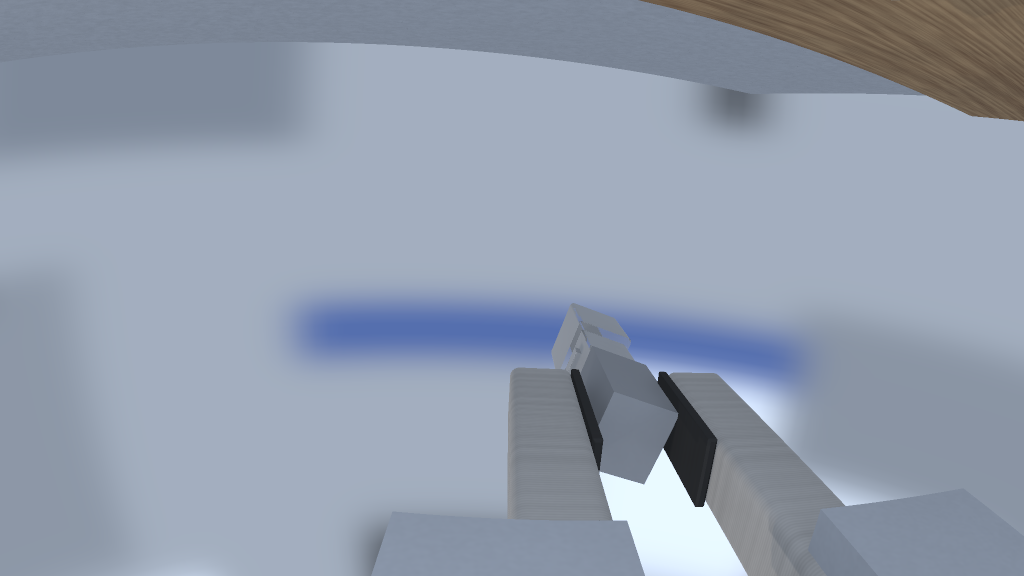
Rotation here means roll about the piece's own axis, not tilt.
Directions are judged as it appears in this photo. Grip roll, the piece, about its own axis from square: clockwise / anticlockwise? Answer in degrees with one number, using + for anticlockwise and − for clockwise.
-18
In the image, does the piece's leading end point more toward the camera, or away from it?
Away
